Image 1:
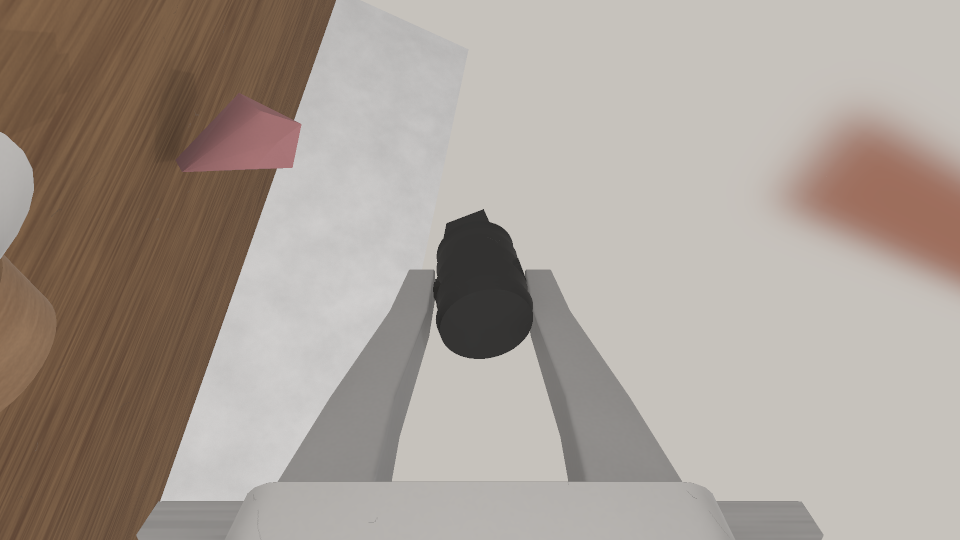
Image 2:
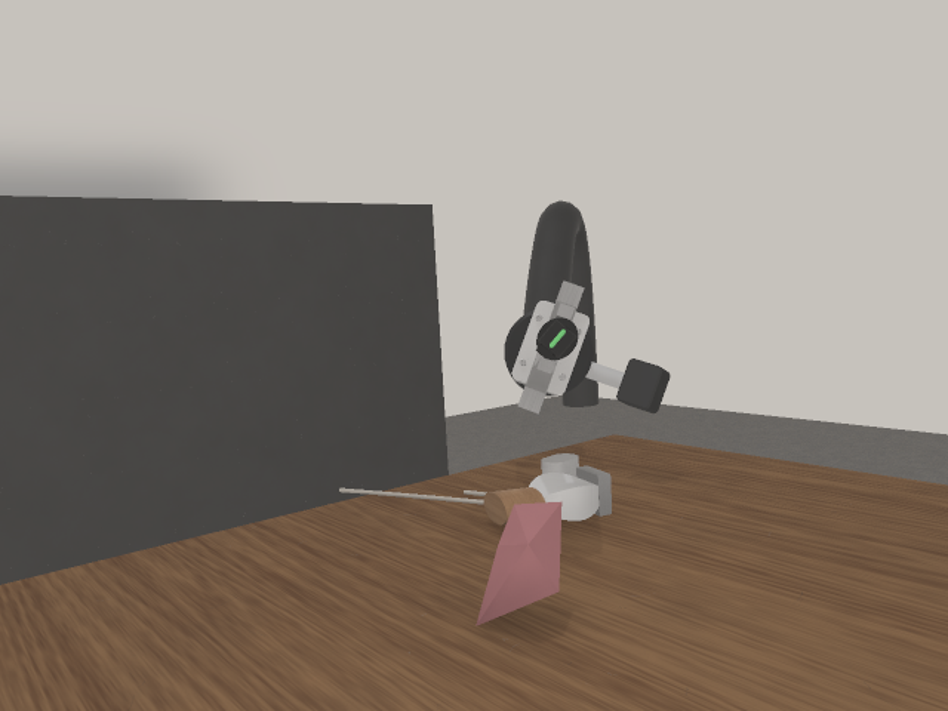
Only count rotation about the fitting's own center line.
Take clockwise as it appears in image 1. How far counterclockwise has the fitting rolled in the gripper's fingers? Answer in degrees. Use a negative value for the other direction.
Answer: 20
